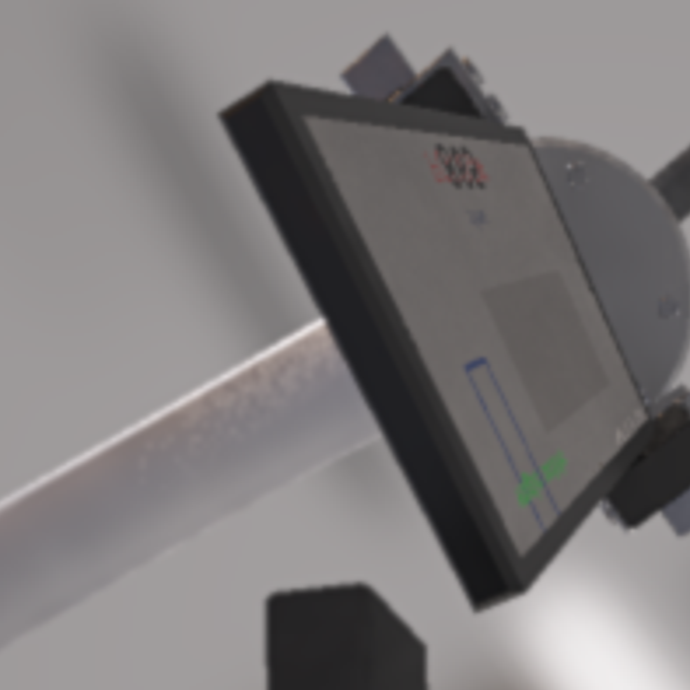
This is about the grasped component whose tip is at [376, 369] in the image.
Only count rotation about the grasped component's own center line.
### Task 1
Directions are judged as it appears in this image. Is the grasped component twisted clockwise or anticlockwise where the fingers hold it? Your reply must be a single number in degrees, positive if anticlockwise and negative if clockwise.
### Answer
-11
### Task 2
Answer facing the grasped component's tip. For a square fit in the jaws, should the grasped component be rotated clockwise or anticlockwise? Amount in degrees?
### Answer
anticlockwise, 11°
